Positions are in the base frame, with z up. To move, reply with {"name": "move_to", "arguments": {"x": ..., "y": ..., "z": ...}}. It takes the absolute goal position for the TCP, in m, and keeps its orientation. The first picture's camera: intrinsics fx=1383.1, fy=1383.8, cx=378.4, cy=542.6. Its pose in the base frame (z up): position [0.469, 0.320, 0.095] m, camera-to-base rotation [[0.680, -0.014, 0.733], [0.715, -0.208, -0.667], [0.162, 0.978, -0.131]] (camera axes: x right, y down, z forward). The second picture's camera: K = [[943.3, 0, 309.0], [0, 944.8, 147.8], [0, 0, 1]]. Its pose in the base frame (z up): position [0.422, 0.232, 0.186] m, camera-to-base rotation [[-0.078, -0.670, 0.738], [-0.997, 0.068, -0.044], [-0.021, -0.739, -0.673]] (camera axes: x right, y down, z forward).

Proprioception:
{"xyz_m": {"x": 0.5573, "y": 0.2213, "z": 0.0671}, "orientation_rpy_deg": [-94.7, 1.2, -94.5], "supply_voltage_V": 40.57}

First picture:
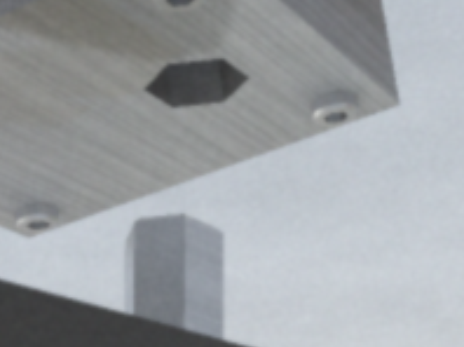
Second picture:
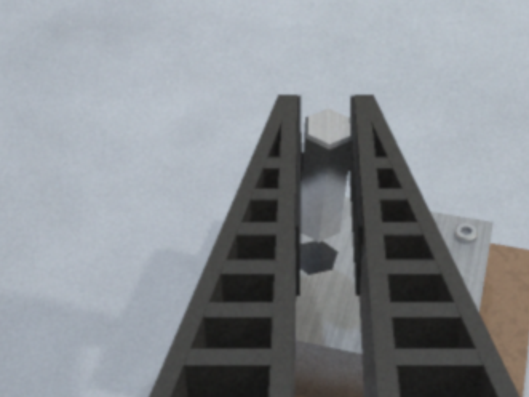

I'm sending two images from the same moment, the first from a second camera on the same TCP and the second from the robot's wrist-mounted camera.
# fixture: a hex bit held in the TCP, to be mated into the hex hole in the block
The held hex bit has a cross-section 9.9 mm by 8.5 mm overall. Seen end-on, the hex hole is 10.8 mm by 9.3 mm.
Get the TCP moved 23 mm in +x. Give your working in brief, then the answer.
Now at {"x": 0.5573, "y": 0.2213, "z": 0.0671}
Move by {"x": 0.0230, "y": 0.0000, "z": 0.0000}
x: 0.5573 + 0.0230 = 0.5803
y: 0.2213 + 0.0000 = 0.2213
z: 0.0671 + 0.0000 = 0.0671
=> {"name": "move_to", "arguments": {"x": 0.5803, "y": 0.2213, "z": 0.0671}}
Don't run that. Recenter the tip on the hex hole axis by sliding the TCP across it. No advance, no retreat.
{"name": "move_to", "arguments": {"x": 0.5627, "y": 0.2219, "z": 0.0671}}
